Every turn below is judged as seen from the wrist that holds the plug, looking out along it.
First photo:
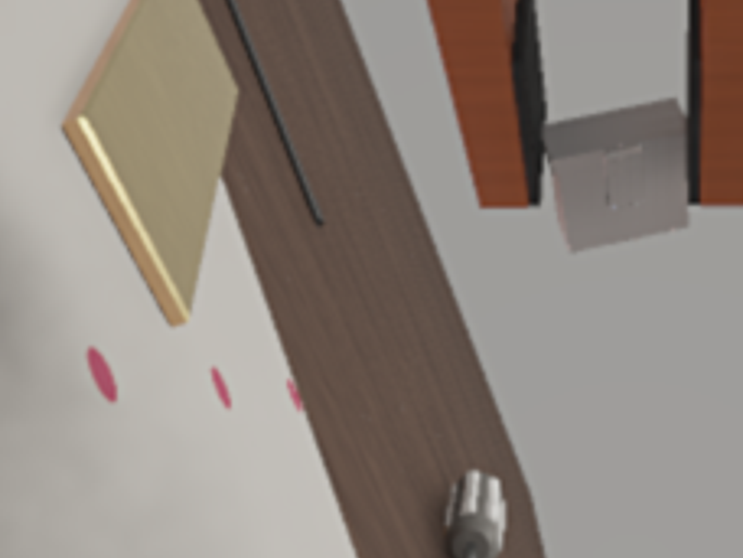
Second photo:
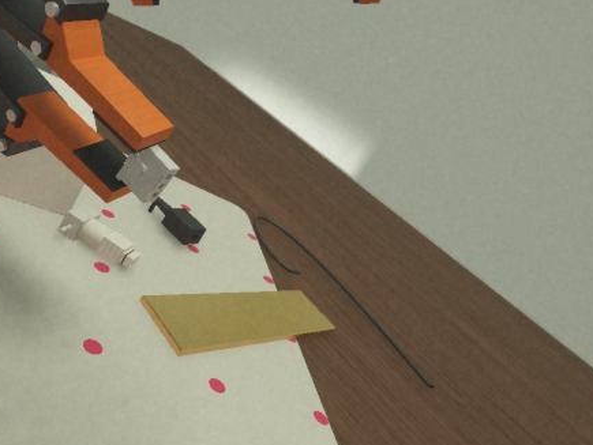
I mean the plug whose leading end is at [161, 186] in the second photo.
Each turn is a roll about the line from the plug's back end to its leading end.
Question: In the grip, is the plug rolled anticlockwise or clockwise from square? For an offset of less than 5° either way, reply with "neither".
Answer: anticlockwise
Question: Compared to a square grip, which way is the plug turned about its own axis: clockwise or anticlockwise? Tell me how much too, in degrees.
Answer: 15.2° anticlockwise
